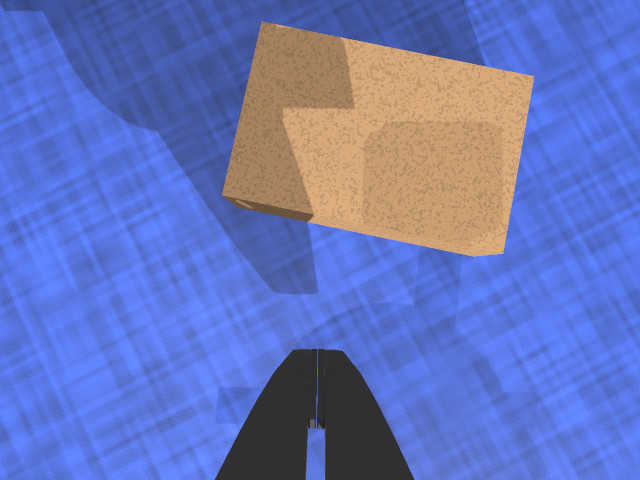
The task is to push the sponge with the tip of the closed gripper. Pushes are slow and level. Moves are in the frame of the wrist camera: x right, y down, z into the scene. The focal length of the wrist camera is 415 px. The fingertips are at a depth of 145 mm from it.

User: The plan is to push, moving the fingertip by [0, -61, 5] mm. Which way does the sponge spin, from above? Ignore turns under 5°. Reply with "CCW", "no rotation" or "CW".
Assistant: CW

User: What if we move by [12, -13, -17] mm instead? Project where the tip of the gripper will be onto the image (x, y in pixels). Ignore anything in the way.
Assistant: [357, 327]

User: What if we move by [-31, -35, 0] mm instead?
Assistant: [230, 254]

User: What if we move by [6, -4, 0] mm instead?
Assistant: [334, 343]
